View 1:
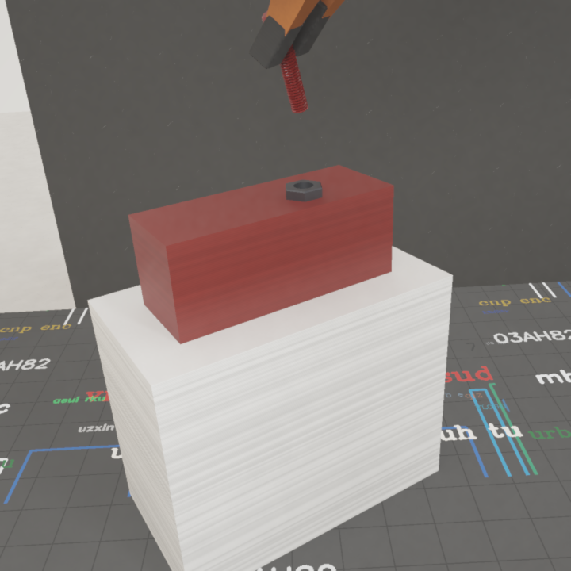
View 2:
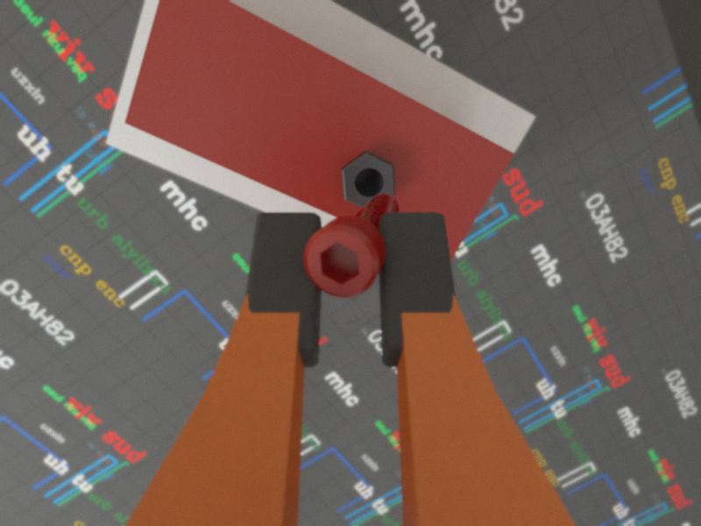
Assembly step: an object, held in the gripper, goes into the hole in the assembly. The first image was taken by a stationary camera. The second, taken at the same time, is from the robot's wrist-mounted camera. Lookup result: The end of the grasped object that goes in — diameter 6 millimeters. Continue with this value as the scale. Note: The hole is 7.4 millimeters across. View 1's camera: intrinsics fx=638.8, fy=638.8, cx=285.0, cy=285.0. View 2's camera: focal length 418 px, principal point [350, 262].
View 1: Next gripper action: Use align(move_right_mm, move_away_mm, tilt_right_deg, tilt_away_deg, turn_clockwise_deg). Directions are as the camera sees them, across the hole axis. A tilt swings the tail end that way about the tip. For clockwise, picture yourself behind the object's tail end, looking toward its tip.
align(0.1, 0.1, 11, 14, 0)
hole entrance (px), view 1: [303, 185]
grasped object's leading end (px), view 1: [300, 109]
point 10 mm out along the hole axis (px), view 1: [302, 158]
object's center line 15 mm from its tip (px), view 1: [289, 67]
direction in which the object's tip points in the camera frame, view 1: [0.25, 0.73, 0.63]
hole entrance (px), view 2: [369, 182]
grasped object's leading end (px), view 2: [384, 208]
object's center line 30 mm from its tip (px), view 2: [346, 255]
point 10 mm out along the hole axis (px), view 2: [373, 190]
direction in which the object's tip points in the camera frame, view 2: [0.23, -0.32, 0.92]
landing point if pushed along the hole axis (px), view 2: [368, 182]
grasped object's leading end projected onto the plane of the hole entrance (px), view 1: [303, 185]
